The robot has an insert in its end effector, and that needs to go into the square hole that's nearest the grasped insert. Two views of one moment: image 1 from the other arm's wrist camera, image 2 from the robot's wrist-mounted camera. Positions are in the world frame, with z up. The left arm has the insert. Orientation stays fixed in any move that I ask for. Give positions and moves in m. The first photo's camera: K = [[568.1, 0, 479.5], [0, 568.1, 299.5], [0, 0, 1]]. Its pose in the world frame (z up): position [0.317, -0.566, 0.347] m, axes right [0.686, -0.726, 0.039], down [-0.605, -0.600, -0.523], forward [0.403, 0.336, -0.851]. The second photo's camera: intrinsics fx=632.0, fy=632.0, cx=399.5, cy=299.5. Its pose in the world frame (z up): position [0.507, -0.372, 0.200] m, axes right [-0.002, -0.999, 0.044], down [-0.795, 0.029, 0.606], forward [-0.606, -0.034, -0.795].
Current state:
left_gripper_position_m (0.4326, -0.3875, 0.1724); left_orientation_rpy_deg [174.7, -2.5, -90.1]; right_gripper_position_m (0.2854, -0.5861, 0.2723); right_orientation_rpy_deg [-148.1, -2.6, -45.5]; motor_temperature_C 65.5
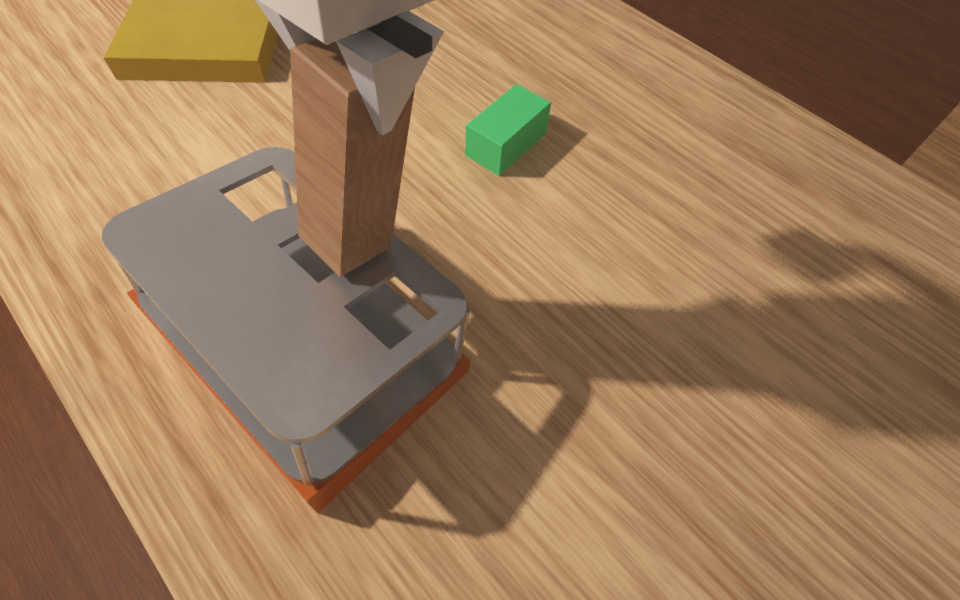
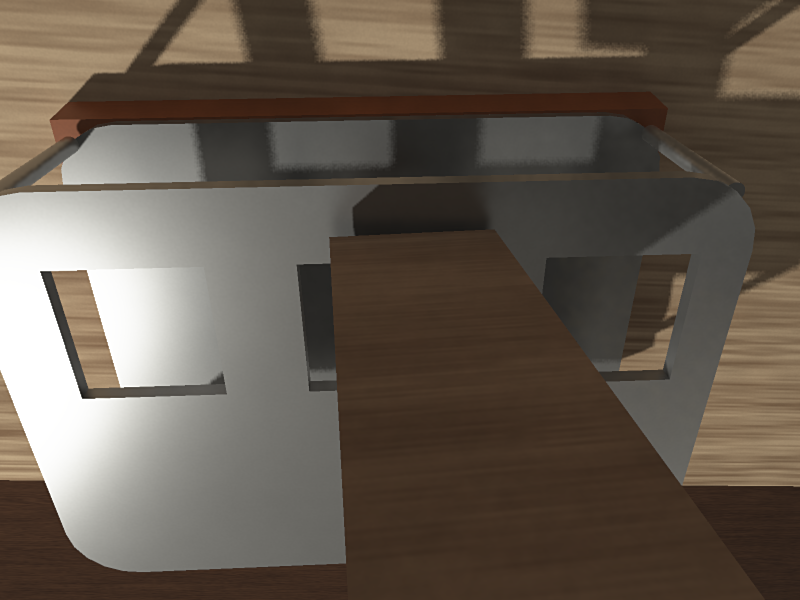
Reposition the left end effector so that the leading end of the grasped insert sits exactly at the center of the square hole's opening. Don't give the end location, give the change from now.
(-0.0096, 0.0080, -0.0028)

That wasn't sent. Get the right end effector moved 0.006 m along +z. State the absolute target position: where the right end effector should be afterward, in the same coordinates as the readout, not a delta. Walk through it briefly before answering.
Now at (0.2854, -0.5861, 0.2723)
Move by (0.0000, 0.0000, 0.0060)
x: 0.2854 + 0.0000 = 0.2854
y: -0.5861 + 0.0000 = -0.5861
z: 0.2723 + 0.0060 = 0.2783
Final answer: (0.2854, -0.5861, 0.2783)
